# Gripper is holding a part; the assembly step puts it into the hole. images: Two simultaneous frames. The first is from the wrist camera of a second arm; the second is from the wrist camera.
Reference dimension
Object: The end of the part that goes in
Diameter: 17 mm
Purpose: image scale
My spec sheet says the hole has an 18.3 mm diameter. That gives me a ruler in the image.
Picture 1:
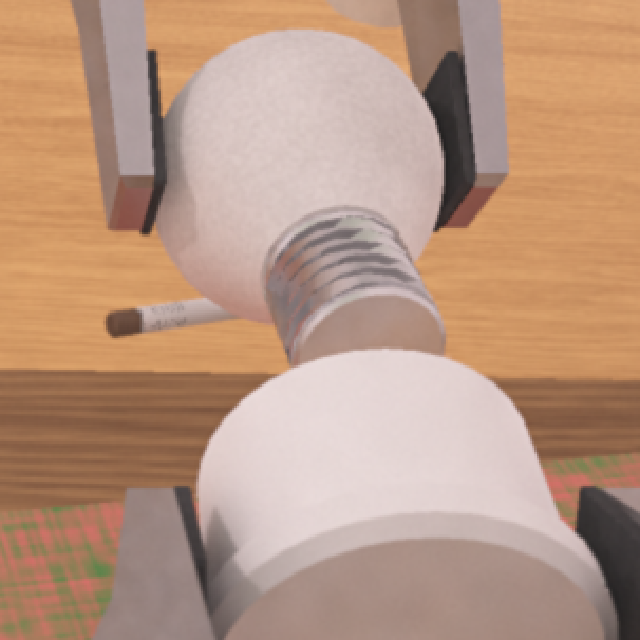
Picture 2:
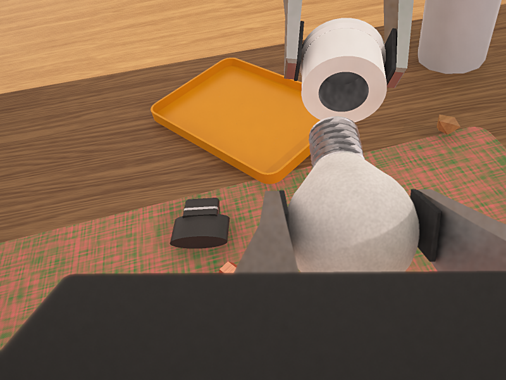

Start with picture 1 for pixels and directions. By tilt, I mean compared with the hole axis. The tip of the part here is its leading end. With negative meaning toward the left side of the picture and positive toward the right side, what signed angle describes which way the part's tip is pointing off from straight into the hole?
+6°

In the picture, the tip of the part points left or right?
right

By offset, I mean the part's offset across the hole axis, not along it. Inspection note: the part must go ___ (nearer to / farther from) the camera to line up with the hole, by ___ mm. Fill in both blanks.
Nearer to, 2.1 mm
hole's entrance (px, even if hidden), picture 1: (362, 484)
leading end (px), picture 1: (370, 356)
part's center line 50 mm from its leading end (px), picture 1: (276, 139)
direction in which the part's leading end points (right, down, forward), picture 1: [0.10, 0.64, -0.76]
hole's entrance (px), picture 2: (343, 92)
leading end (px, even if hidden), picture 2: (333, 133)
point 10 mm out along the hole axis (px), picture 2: (344, 110)
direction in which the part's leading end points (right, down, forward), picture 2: [0.00, -0.78, 0.63]
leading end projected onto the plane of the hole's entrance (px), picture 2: (331, 93)
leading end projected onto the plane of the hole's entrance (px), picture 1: (405, 491)
